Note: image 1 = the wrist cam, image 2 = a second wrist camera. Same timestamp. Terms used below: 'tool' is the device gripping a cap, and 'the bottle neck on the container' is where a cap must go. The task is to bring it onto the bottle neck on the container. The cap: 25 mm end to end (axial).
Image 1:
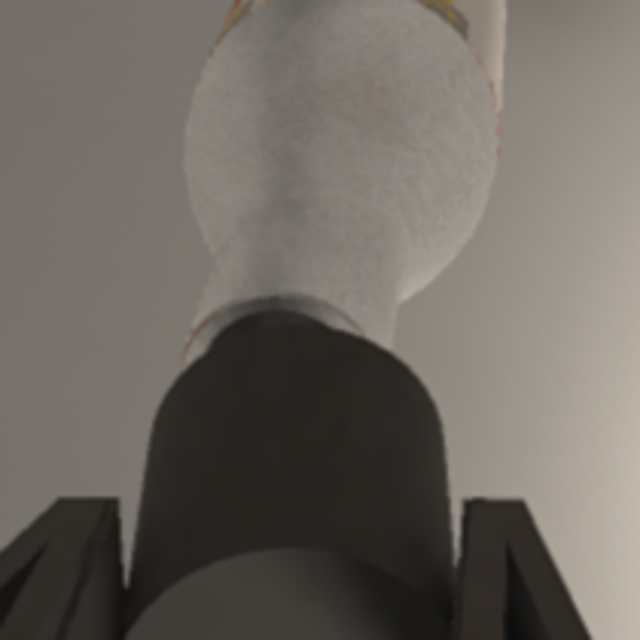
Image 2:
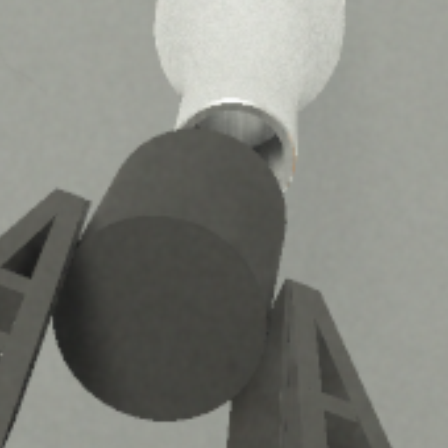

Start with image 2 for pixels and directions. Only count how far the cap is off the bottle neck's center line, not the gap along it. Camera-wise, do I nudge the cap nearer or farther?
nearer

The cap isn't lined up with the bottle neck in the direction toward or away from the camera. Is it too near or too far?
Too far

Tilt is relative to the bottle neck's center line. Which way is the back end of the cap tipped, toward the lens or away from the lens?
Toward the lens

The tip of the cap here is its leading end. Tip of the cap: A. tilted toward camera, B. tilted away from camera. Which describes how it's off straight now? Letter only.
B

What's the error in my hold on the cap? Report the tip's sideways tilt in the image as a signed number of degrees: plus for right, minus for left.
4°

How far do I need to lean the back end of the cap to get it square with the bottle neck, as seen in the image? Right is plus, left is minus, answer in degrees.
4°

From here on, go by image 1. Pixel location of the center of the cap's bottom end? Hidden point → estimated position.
x=297, y=452

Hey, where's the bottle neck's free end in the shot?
x=280, y=386

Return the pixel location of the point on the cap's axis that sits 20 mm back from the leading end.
x=291, y=637

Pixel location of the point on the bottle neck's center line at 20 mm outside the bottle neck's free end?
x=244, y=530

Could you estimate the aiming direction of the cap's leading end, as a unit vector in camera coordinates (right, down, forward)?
[-0.06, -0.32, 0.95]

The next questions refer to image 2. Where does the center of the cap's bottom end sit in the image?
x=197, y=214

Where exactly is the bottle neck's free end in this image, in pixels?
x=232, y=159

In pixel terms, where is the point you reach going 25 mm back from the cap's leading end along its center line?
x=159, y=317

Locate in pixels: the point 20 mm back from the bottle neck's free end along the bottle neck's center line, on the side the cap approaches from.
x=222, y=239

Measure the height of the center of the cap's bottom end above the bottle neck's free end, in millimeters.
13.1 mm

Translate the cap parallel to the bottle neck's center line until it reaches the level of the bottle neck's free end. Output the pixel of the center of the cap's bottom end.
x=205, y=163

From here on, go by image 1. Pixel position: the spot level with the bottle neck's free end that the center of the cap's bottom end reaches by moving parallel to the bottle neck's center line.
x=317, y=363

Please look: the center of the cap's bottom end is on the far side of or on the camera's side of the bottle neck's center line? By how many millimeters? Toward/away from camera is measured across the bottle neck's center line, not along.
Camera's side, 2.6 mm
